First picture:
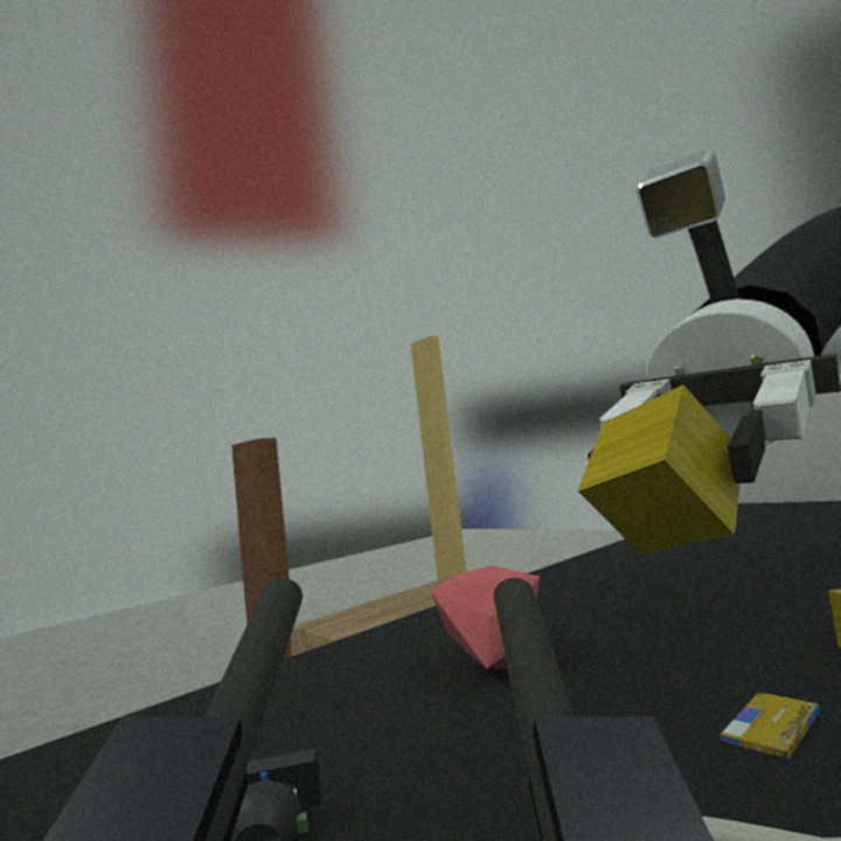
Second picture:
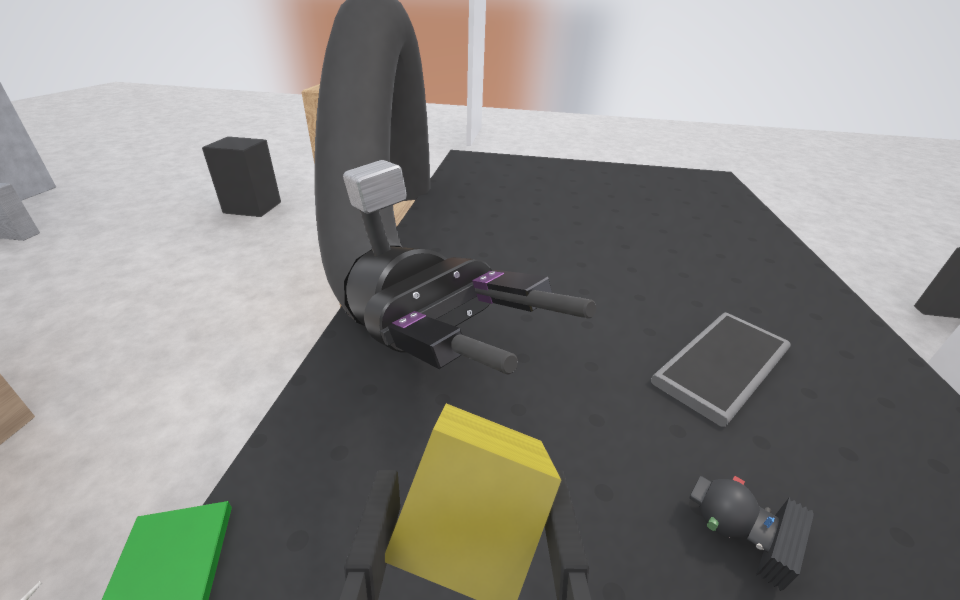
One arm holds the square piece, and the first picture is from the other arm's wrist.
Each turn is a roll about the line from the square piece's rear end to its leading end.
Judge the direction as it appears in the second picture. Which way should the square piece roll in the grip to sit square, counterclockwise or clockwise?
Counterclockwise
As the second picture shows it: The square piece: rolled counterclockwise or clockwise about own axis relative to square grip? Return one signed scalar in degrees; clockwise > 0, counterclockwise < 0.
21
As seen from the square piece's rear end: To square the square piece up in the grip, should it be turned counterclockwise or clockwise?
Counterclockwise
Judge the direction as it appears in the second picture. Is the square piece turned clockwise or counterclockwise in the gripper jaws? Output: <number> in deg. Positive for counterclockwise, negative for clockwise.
-21
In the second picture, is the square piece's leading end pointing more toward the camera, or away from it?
Away
